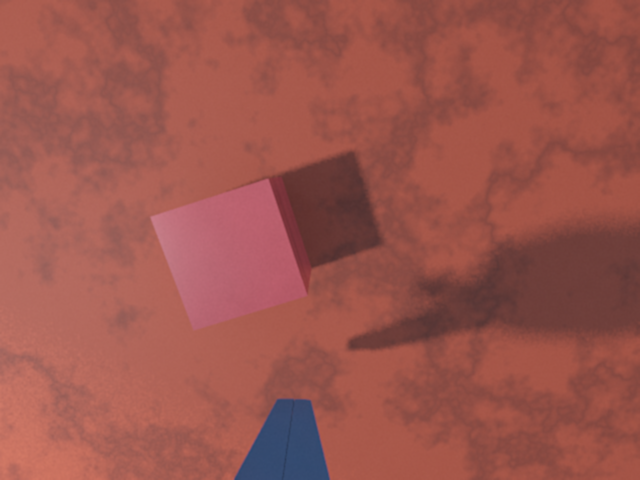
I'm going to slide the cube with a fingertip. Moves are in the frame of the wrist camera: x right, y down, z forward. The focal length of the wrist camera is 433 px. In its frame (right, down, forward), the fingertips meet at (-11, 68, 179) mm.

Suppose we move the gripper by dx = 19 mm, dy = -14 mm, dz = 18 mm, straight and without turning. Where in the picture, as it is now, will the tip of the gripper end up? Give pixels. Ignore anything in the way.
(339, 358)

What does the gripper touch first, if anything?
Nothing
